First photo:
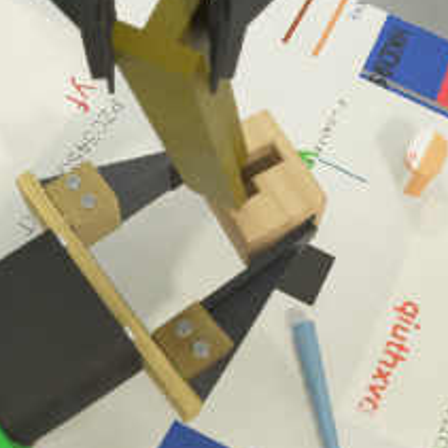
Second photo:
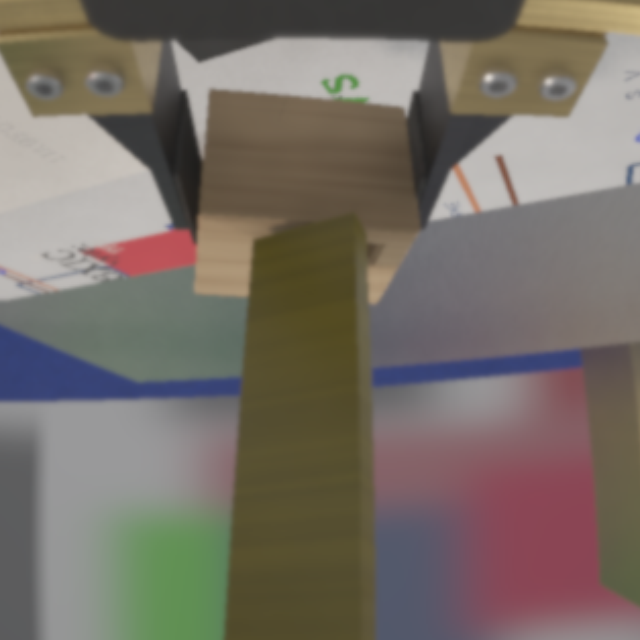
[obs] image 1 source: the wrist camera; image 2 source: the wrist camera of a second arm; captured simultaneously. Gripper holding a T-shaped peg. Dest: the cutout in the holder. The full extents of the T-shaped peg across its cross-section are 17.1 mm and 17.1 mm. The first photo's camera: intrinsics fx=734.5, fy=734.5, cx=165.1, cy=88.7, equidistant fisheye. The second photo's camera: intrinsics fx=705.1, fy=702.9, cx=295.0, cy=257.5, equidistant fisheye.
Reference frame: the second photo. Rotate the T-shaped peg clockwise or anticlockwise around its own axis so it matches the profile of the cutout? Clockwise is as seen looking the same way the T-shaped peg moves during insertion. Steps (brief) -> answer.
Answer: Across its tip, its midline runs from [276, 269] to [373, 244]
Matched to the cutout, that would run from [271, 251] to [375, 263]
So it's rolled about 33° anticlockwise
=> clockwise

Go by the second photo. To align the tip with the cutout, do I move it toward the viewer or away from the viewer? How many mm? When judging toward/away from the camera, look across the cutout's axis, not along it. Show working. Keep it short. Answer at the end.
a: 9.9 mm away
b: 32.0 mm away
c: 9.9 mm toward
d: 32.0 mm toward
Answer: The second photo: tip at [323, 257], cutout at [317, 268]
The first photo: tip at [226, 175], cutout at [253, 162]
Let g be the gap along the axis, d the offset away from the second photo's camera, and s the offset to the right in the second photo
s ≈ 1.2 mm
In the second photo it looks -1.7 mm out along the axis: 0.88 g + 0.47 d = -1.7
In the first photo it looks -7.9 mm across the axis (right is positive): 0.71 d - 0.71 s = -7.9
Solving: g = 3.4 mm, d = -9.9 mm
=> a

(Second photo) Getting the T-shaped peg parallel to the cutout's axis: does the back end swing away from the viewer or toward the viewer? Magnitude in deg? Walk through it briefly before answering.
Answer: If it were straight, the T-shaped peg would be seen about 61° from end-on
It's seen about 52° from end-on
Its back end leans 61 - 52 = 9° toward the viewer, so its tip points away from the viewer
=> away, 9°

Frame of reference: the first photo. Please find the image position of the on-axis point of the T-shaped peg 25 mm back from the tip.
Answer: [216, 150]

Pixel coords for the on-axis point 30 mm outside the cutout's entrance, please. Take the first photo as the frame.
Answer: [255, 116]

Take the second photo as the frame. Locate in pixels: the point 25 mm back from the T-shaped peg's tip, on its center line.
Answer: [322, 396]

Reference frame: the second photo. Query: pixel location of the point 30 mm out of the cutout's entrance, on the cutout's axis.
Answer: [322, 434]

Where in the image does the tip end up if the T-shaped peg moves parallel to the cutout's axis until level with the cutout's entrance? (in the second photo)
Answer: [323, 239]

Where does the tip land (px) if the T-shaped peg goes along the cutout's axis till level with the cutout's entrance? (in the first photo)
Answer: [226, 180]
